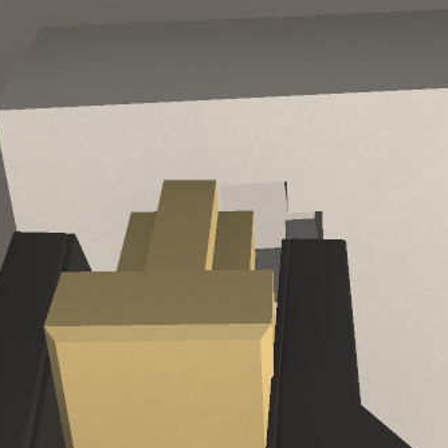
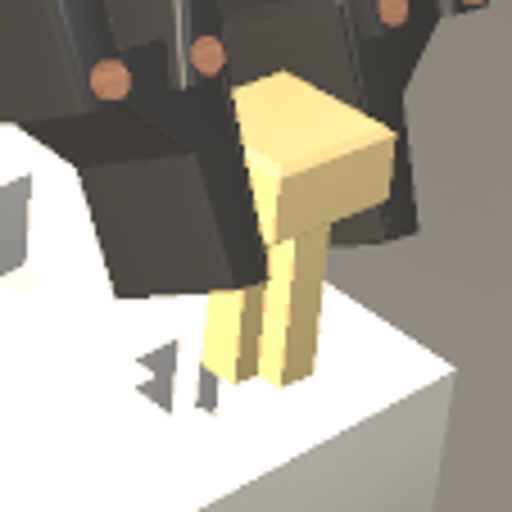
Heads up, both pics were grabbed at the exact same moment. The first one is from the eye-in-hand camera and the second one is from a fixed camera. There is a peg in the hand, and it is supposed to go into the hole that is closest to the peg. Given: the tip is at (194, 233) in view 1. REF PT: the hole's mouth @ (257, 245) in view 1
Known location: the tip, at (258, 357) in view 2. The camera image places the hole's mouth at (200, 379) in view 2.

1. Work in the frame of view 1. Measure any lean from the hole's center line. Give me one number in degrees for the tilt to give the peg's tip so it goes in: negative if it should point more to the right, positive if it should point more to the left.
+3.1°

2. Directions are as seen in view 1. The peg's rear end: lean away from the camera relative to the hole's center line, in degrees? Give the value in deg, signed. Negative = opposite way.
4.9

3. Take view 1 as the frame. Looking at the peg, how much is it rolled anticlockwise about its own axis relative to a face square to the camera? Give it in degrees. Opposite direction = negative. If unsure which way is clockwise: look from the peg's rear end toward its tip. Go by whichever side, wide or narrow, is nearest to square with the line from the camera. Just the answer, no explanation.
11.1

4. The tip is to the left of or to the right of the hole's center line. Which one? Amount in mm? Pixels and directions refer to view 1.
Left, 7 mm

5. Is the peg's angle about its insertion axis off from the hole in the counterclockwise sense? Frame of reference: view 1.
No.

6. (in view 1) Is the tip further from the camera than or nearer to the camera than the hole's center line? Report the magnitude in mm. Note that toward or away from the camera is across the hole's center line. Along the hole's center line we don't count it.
Nearer, 2 mm

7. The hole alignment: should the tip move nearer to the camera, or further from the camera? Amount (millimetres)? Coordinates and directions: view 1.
Further, 2 mm
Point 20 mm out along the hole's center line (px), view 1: (262, 327)
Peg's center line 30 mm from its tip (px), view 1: (170, 392)
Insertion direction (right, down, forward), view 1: [-0.11, -0.50, 0.86]
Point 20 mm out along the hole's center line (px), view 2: (215, 250)
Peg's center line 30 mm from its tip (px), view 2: (279, 147)
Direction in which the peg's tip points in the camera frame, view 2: [-0.05, 0.85, 0.52]
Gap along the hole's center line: 2 mm
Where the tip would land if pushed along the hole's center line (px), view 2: (257, 369)
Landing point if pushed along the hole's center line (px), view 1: (194, 227)

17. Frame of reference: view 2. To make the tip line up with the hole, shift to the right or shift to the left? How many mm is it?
Left, 7 mm
